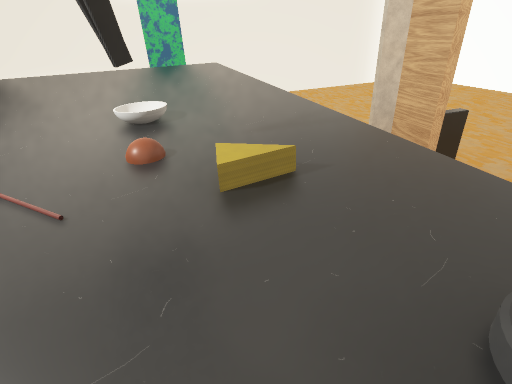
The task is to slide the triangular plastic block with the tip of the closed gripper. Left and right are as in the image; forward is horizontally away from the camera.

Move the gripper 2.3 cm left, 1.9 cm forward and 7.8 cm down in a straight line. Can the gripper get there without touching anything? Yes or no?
Yes
